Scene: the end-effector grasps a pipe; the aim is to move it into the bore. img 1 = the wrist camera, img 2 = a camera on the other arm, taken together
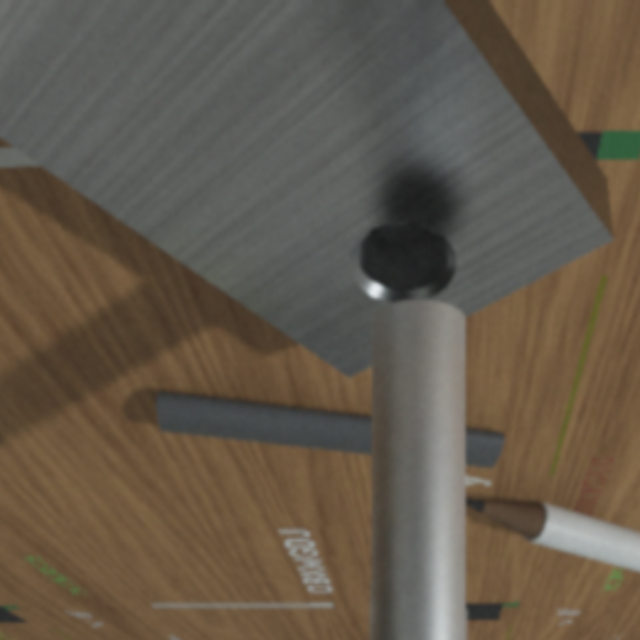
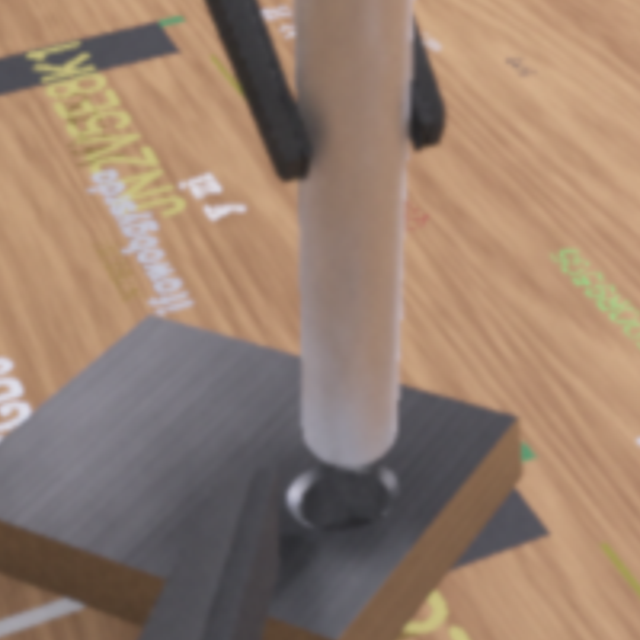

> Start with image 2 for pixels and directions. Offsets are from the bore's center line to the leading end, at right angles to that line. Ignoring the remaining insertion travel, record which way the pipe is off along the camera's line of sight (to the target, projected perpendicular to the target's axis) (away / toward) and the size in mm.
Away, 1.5 mm
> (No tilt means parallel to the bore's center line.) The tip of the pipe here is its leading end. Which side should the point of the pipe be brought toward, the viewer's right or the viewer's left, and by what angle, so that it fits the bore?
The viewer's right, 4°
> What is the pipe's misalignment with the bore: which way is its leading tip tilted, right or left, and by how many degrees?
Left, 4 degrees
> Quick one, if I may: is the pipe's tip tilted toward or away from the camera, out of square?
Away
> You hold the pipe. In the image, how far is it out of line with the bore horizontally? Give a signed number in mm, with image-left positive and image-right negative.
-2.4 mm
